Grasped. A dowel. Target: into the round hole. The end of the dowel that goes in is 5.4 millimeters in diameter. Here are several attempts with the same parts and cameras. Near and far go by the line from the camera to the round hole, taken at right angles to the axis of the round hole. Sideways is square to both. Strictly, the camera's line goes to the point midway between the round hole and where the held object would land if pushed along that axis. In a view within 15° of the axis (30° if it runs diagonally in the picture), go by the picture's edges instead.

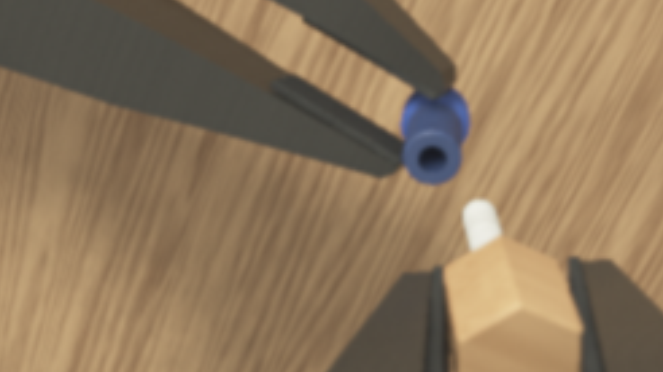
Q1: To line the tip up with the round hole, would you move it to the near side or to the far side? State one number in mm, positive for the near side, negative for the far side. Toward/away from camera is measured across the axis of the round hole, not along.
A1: -1.5
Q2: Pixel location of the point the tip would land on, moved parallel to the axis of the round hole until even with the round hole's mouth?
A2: [477, 153]

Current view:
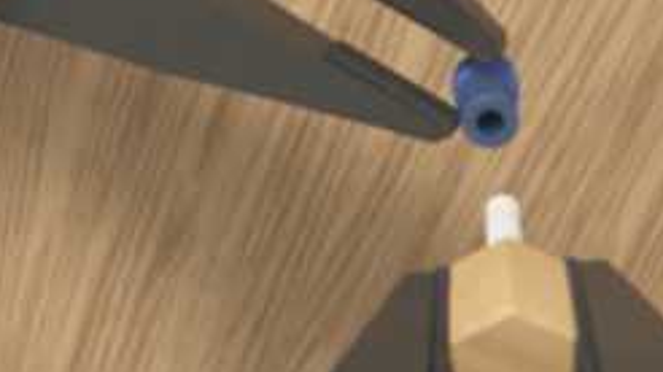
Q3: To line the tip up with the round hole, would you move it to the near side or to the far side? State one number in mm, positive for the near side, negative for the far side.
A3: 2.9
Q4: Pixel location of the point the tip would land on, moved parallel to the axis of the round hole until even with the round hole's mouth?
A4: [492, 136]

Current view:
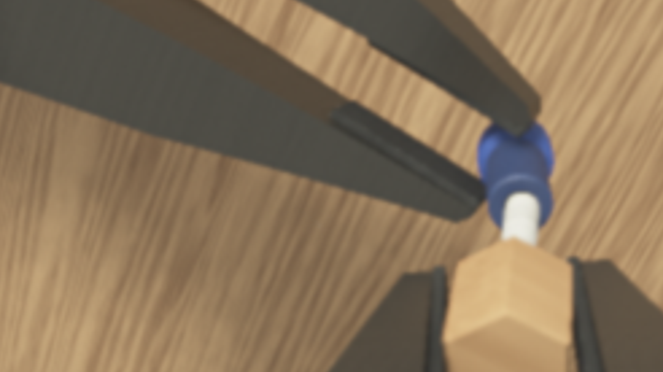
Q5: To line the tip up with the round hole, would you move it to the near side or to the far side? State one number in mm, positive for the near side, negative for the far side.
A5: -1.1
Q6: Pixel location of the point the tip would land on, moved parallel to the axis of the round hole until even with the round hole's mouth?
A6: [521, 200]

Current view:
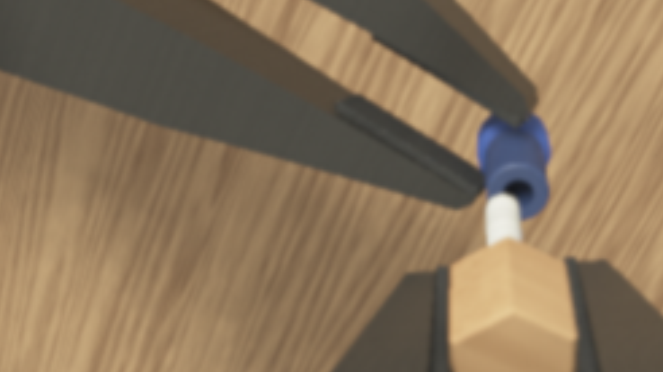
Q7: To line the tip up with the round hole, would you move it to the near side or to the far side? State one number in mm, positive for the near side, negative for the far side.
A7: -2.1
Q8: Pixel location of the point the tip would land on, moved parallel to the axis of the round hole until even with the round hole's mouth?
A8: [500, 184]

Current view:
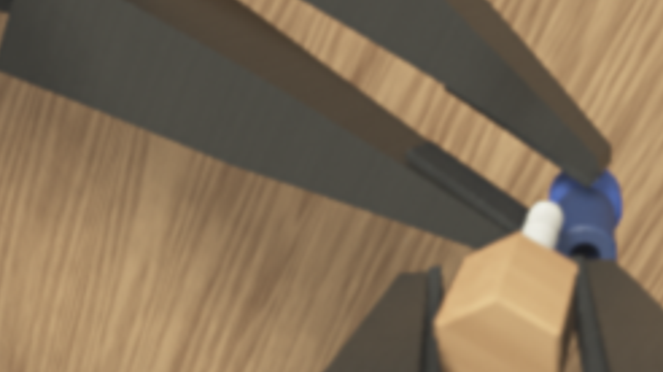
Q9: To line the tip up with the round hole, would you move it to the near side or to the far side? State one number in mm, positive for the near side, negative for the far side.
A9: -8.8
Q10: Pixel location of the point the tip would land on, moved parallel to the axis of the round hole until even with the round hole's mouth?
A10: [546, 208]

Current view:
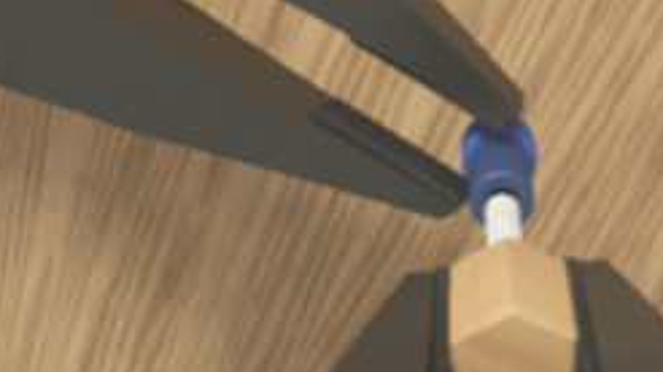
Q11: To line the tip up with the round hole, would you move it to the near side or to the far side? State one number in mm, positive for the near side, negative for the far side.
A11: 0.0
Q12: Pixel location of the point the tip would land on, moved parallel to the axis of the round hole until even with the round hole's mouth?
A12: [502, 202]

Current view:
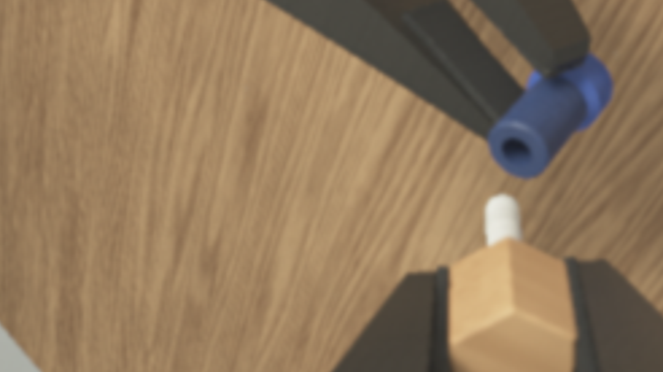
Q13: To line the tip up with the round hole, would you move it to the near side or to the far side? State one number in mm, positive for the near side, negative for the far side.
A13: 5.1
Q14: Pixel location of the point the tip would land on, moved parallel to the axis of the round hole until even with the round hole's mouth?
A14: [522, 184]

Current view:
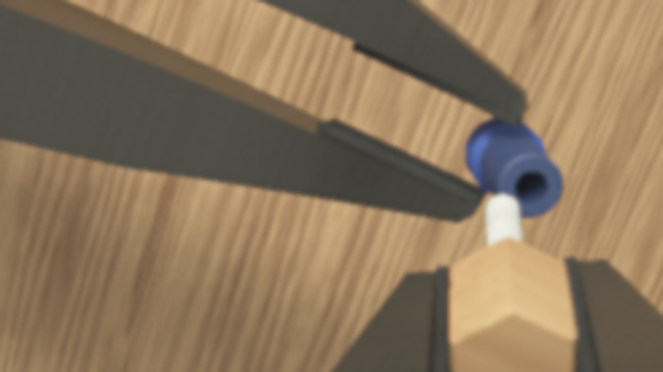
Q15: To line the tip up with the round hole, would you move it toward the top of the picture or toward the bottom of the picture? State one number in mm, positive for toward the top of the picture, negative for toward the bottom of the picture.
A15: 3.4
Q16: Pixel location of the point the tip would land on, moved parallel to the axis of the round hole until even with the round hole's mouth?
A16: [501, 208]
